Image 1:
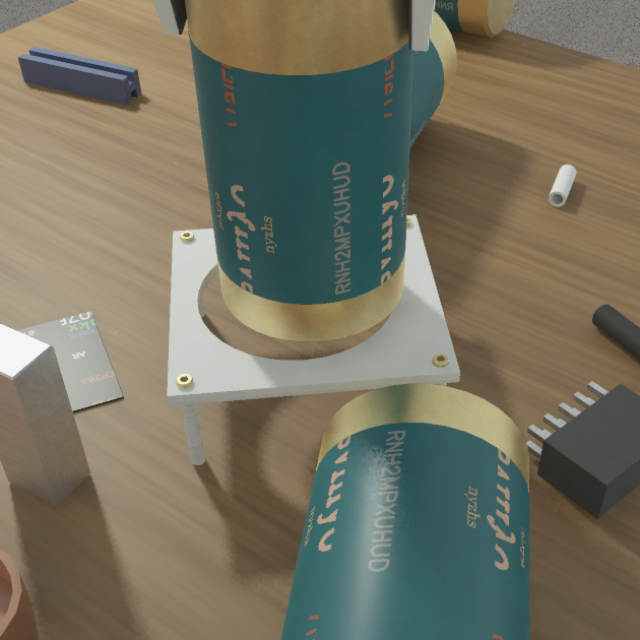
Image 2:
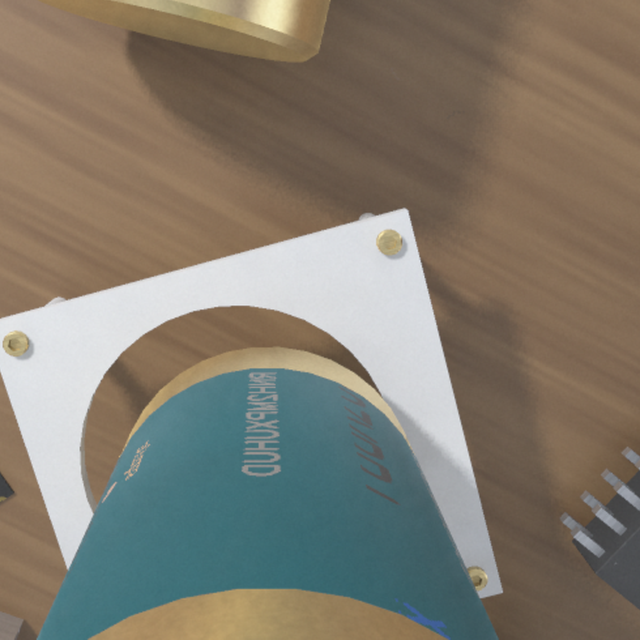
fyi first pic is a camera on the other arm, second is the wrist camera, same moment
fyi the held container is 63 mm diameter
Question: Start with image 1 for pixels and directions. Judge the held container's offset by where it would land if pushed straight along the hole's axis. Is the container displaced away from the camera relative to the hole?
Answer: No

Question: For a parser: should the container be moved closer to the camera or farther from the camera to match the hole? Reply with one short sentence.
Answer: It should be moved farther from the camera.

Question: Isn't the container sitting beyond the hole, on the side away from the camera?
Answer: No

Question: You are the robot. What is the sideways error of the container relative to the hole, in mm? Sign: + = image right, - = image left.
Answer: +5.8 mm

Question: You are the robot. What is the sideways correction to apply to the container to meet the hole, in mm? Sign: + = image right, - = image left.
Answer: -5.8 mm

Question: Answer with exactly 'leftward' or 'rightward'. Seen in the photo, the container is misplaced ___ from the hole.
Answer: rightward
